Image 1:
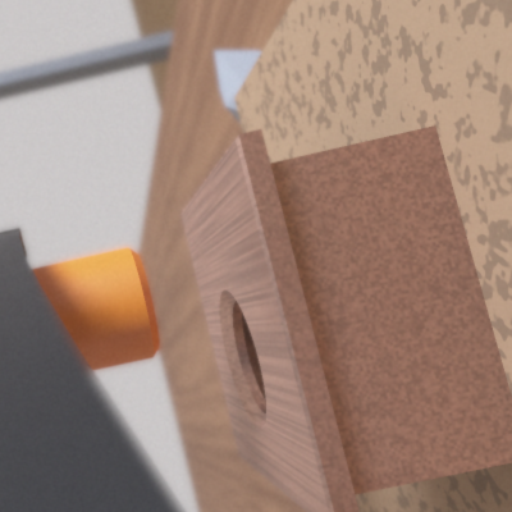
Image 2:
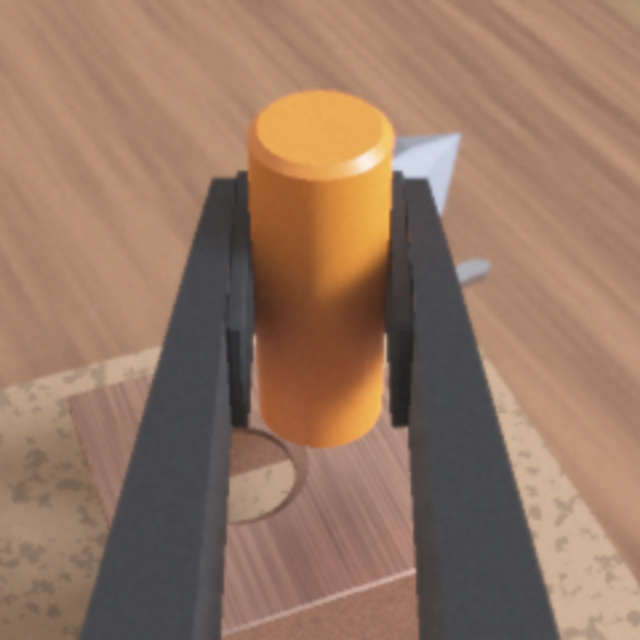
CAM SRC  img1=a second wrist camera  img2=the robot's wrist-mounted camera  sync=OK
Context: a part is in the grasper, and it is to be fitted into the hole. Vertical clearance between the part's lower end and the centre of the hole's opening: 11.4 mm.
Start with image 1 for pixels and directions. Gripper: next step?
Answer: Move the part 10.7 mm down in the image and 4.3 mm away from the camera. Then slide it straight in.
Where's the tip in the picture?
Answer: (147, 300)
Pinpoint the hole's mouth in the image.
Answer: (241, 358)
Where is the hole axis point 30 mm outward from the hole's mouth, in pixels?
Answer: (35, 402)
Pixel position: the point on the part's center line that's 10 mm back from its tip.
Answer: (77, 316)
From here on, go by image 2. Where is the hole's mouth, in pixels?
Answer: (233, 465)
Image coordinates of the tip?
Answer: (320, 406)
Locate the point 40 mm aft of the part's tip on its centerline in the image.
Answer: (320, 156)
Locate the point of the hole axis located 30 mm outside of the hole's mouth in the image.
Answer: (223, 301)
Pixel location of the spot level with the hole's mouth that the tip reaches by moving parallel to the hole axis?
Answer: (320, 464)
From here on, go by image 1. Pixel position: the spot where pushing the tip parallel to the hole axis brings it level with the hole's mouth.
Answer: (228, 282)
